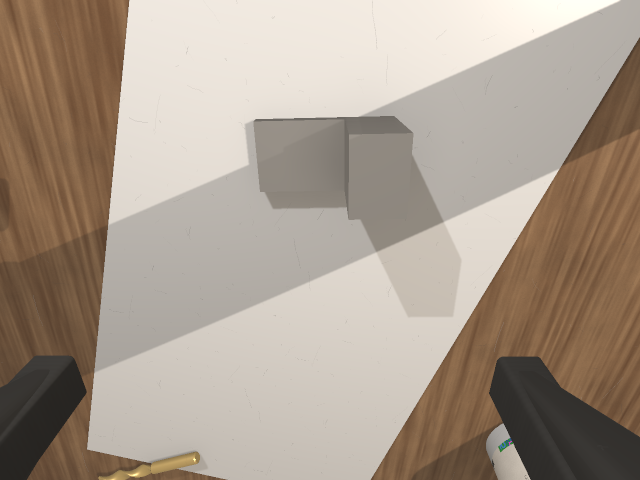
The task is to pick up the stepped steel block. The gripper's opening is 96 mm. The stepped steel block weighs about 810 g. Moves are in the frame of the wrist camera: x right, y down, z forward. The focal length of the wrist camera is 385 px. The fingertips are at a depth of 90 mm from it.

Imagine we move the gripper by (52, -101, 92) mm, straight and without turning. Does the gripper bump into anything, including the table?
No

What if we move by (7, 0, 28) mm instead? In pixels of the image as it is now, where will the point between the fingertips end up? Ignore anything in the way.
(315, 343)

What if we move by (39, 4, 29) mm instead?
(418, 356)

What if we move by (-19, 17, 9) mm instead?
(214, 430)

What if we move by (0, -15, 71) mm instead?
(301, 279)
